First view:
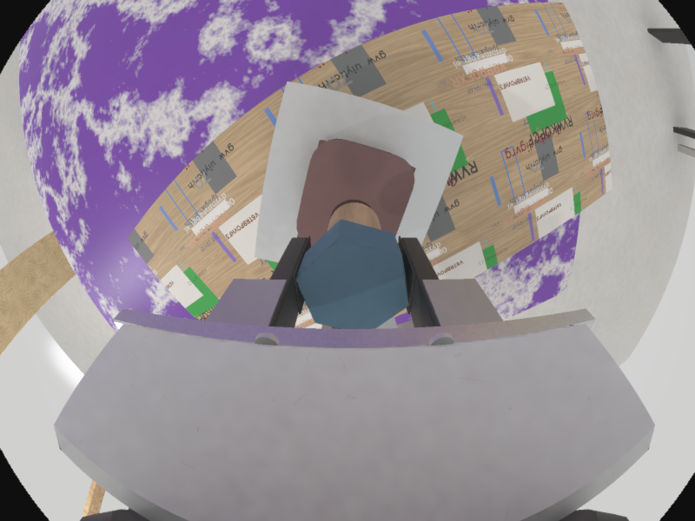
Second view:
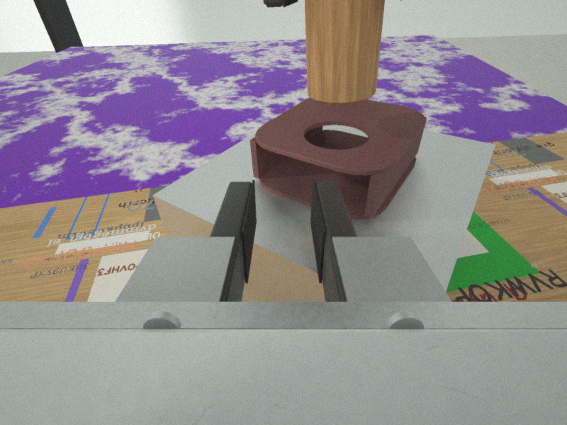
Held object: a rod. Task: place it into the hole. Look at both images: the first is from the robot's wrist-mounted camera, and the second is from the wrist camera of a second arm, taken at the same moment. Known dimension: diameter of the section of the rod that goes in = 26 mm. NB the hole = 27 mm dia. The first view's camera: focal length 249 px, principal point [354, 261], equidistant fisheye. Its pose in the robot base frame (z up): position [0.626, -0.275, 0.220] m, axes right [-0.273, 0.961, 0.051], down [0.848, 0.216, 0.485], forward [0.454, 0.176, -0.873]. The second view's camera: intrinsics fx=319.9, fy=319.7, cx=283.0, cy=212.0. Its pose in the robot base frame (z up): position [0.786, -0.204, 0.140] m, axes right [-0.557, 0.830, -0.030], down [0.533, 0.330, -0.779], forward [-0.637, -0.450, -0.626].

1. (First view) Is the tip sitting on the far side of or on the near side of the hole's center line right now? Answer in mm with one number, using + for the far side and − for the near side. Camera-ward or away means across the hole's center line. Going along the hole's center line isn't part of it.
-3.2
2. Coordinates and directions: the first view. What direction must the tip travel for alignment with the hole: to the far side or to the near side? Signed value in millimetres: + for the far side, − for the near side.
3.2
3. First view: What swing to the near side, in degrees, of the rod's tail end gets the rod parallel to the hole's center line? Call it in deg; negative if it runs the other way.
-0.5
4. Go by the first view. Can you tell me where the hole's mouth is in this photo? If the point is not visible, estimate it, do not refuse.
[352, 221]
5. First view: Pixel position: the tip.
[354, 225]
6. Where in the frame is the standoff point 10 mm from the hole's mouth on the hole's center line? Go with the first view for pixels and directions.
[353, 227]
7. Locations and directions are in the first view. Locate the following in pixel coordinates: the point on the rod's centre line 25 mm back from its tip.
[354, 245]
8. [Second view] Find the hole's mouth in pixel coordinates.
[336, 134]
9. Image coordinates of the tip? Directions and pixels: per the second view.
[341, 96]
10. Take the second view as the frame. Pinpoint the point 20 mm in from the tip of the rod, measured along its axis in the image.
[342, 38]
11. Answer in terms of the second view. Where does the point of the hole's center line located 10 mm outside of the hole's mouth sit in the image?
[338, 110]
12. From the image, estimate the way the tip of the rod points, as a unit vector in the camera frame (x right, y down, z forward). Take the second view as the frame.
[0.08, 0.79, 0.61]
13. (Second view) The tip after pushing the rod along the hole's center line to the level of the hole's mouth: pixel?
[338, 131]
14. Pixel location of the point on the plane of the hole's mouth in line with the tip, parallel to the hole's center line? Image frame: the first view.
[353, 216]
